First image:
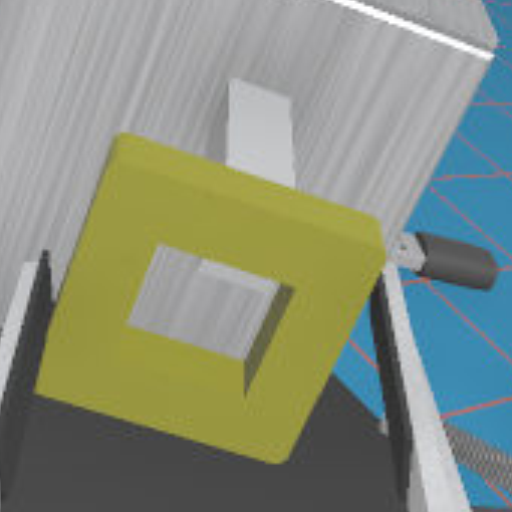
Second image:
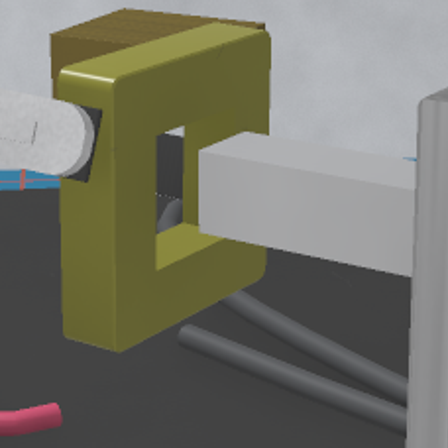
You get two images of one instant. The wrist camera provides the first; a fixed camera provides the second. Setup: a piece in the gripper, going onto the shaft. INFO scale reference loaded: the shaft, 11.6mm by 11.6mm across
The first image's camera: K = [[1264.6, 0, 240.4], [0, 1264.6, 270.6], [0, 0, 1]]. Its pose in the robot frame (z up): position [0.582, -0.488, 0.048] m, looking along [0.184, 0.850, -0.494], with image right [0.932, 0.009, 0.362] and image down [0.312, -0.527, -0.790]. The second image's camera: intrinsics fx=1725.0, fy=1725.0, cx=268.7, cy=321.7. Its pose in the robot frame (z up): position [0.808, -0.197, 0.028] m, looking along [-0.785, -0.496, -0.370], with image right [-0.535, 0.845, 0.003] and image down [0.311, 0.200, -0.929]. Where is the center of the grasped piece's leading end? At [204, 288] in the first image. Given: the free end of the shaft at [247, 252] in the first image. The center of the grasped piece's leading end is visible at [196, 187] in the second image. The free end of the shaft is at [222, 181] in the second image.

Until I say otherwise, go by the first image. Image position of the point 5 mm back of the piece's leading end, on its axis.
[203, 307]
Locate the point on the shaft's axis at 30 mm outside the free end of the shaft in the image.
[246, 371]
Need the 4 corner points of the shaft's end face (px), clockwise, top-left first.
[224, 207], [298, 233], [268, 294], [197, 270]
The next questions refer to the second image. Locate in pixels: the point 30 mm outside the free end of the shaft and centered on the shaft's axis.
[53, 149]
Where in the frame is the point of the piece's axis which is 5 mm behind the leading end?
[168, 181]
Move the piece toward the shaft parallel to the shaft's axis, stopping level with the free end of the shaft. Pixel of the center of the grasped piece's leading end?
[242, 196]
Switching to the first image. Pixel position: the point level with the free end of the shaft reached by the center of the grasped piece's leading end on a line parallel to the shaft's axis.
[206, 260]
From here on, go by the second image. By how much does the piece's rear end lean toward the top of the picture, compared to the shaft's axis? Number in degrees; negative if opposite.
1
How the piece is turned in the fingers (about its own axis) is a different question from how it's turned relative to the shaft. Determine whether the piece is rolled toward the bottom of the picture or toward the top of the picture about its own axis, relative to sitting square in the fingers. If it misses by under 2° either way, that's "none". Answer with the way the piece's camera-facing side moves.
Down
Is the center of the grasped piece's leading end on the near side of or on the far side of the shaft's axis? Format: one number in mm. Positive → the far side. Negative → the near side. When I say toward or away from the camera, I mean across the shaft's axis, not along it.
6.1
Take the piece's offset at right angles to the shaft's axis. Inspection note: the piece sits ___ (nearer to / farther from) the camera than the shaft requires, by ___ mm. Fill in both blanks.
Farther from, 6.1 mm
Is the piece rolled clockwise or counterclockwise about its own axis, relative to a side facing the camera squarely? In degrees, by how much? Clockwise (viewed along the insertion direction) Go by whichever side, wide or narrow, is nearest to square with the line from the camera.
Clockwise, 21°
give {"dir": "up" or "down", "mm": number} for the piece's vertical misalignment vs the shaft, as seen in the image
{"dir": "down", "mm": 1.5}
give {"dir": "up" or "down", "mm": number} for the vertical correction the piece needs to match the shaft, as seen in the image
{"dir": "up", "mm": 1.5}
